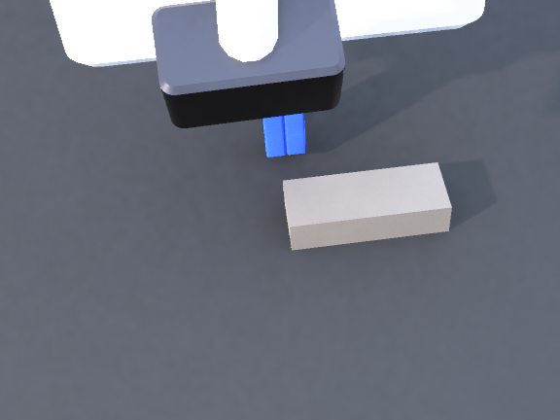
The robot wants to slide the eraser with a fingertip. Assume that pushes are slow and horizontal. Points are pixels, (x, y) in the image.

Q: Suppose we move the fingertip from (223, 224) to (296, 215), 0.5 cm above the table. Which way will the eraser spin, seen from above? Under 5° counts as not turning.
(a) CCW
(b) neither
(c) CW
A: b
